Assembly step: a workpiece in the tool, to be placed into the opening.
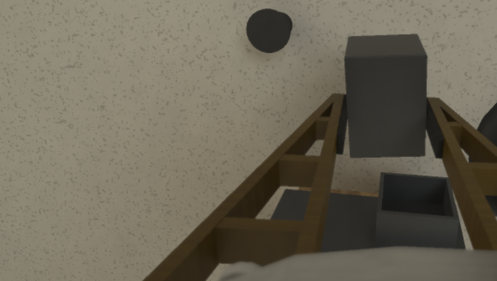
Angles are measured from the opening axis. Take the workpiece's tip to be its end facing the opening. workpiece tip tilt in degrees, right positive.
4
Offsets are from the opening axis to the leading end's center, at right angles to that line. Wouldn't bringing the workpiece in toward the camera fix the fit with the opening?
No
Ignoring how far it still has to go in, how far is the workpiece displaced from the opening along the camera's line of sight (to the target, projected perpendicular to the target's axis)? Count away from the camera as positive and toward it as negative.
-8.3 mm
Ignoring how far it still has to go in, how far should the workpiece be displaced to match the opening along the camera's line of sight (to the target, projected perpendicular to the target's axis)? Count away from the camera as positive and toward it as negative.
+8.3 mm
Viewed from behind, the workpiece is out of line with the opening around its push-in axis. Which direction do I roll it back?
Clockwise
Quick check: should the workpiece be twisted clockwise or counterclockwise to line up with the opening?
clockwise
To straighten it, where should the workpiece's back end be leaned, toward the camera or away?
It should be leaned away from the camera.
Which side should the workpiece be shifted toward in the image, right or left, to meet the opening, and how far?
Right, 12.7 mm
